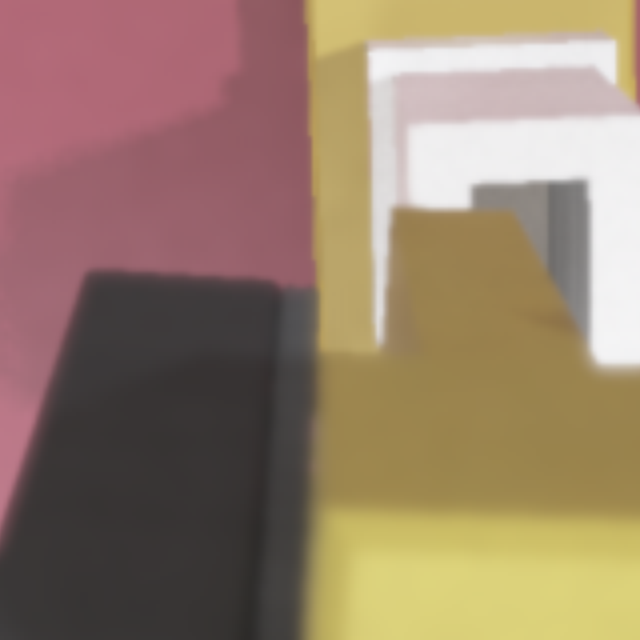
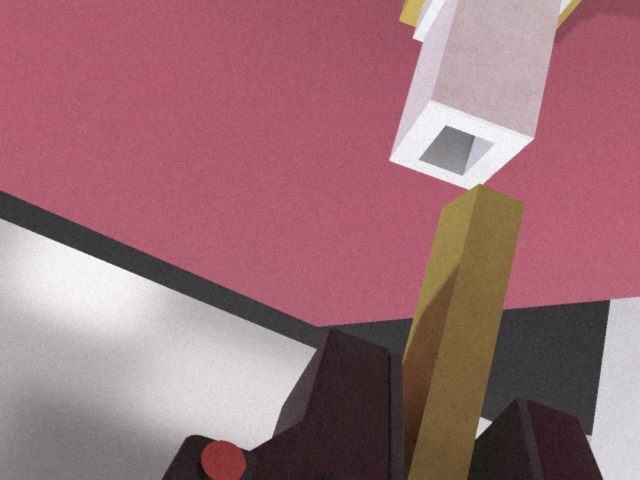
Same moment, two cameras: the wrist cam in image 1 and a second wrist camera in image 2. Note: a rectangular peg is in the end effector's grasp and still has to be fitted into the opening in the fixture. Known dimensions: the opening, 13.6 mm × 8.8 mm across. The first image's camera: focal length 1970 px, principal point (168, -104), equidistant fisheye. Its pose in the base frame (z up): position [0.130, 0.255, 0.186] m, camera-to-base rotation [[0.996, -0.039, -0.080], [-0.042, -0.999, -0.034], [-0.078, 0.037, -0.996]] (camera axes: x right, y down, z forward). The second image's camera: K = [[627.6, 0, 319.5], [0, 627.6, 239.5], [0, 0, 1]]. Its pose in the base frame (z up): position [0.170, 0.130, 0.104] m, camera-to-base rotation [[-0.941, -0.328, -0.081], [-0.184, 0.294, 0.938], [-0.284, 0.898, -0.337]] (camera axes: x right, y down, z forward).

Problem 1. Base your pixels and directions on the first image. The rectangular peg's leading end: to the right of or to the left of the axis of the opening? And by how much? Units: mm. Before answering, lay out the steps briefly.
Tip at (445, 302), opening at (531, 272)
Gap along the axis ≈ 7.9 mm
Pushed straight in, it lands at (438, 276)
Its miss has a component of 92.5 px to the left
Scale that way ≈ 13.79 px/mm
Offset = 92.5 / 13.79 = 6.7 mm
So: Left, 6.7 mm
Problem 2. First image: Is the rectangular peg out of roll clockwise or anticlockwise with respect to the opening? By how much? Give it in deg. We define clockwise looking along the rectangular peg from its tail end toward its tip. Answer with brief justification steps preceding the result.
Across its tip, its midline runs from (384, 299) to (506, 305)
Matched to the opening, that would run from (383, 305) to (506, 300)
So it's rolled about 5° clockwise
So: Clockwise, 5°
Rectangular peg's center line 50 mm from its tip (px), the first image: (518, 556)
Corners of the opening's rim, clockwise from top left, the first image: (469, 183), (590, 177), (592, 360), (472, 365)
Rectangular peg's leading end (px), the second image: (481, 205)
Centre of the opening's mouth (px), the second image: (454, 152)
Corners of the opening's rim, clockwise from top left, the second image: (445, 124), (496, 143), (462, 176), (417, 159)
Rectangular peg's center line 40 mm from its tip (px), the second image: (424, 444)
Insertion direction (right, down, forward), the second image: [0.28, -0.90, 0.34]
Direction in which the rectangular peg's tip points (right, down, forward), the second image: [0.29, -0.90, 0.32]
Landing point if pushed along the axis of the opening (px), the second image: (490, 165)
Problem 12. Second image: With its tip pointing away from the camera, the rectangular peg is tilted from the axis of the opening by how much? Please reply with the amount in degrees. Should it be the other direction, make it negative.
-1
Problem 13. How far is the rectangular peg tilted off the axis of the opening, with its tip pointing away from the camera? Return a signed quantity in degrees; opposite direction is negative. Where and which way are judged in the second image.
-1
